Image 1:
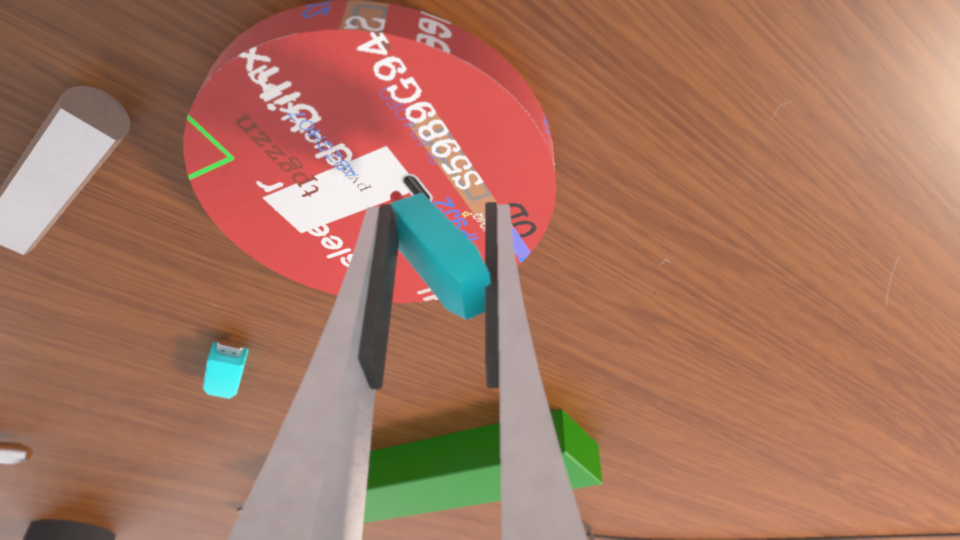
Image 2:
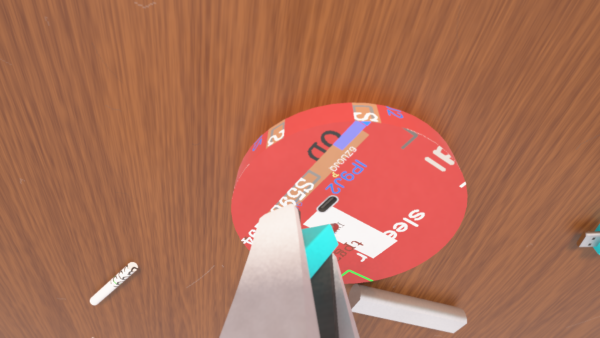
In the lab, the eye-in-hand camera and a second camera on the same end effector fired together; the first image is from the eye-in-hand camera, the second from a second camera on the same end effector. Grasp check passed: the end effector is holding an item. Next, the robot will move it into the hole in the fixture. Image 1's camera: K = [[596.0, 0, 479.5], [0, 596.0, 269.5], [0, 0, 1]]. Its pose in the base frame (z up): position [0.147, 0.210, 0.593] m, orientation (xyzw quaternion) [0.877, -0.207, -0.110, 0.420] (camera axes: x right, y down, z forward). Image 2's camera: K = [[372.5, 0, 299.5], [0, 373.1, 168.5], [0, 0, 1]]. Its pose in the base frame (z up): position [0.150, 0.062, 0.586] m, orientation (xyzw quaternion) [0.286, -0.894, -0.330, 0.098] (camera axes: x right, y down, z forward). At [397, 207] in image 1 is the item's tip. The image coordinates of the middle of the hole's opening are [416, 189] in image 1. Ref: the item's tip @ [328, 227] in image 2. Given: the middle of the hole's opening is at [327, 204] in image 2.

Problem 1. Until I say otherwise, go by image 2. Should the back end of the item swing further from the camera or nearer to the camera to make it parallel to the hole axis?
Further
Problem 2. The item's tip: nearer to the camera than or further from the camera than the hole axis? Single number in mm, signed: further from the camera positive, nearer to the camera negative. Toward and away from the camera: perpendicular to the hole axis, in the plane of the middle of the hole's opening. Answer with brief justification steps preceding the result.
Image 2: tip at [328, 227], hole at [327, 204]
Image 1: tip at [397, 207], hole at [416, 189]
Let g be the gap along the axis, d the offset away from image 2's camera, and s the offset to the right in image 2
s ≈ 0.0 mm
In image 2 it looks 7.8 mm out along the axis: 0.72 g + 0.7 d = 7.8
In image 1 it looks -3.7 mm across the axis (right is positive): -0.97 d - 0.23 s = -3.7
Solving: g = 7.1 mm, d = 3.8 mm
Answer: 3.8
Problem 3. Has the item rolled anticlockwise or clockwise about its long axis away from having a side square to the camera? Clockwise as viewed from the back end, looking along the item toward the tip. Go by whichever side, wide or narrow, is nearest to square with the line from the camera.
Clockwise
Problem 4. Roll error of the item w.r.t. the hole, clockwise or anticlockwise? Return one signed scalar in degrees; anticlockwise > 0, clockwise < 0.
-25
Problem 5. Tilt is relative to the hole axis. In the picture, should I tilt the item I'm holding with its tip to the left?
Yes
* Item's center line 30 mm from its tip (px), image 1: [459, 276]
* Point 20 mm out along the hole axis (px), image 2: [330, 251]
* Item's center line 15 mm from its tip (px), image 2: [308, 248]
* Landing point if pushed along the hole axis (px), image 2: [327, 211]
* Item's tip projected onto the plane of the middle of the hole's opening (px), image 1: [400, 184]
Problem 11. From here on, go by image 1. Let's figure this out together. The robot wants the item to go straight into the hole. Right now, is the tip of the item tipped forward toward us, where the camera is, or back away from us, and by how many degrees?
Back away from us, 23 degrees.
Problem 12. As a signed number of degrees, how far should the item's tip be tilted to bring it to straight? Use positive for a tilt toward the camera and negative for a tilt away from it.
+23°
